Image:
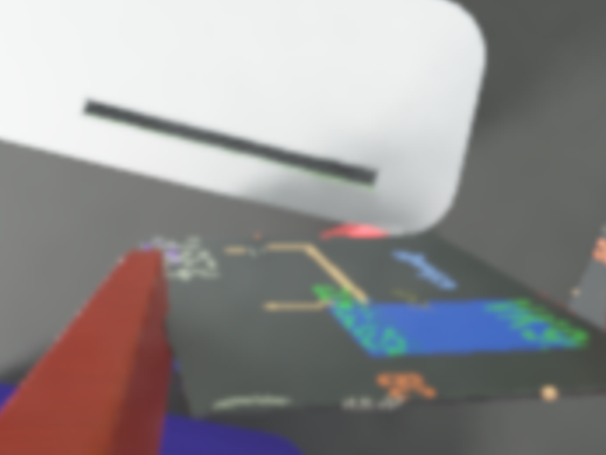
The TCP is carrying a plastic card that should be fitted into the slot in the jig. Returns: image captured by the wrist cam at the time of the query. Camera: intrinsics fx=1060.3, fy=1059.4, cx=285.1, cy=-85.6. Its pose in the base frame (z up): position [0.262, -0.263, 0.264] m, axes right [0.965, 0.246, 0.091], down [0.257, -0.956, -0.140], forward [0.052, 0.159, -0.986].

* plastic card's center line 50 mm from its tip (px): (362, 309)
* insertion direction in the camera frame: [-0.09, 0.14, 0.99]
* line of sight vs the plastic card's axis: 15°
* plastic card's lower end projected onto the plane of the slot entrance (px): (288, 235)

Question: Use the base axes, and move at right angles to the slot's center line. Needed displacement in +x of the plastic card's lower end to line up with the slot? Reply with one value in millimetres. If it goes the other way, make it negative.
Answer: -14.3

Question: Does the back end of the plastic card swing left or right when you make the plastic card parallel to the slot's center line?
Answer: left

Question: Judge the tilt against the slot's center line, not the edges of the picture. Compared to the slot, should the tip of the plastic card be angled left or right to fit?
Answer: Right.

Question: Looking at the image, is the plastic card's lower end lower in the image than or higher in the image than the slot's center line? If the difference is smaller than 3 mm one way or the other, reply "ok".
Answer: lower

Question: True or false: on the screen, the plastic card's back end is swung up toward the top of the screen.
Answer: False

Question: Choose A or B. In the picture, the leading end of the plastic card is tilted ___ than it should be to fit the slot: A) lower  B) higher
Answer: B
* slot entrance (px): (231, 143)

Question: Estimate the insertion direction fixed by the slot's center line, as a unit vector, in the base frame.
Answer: [0.00, 0.00, -1.00]
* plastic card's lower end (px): (290, 238)
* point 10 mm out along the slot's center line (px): (234, 147)

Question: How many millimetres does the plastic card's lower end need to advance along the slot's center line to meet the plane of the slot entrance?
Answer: Unclear from nearly end-on: probably 0 to 9 mm. A side view would help.
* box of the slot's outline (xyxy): [82, 97, 379, 188]
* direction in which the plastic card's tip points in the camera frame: [-0.19, 0.11, 0.98]

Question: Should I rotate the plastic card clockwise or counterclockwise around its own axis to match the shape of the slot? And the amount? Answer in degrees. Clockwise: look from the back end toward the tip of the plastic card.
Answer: clockwise, 14°

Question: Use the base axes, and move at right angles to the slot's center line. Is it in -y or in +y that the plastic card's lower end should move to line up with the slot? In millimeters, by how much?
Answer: +y, 13.5 mm

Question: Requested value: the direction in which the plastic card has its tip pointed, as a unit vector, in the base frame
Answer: [-0.10, 0.00, -0.99]
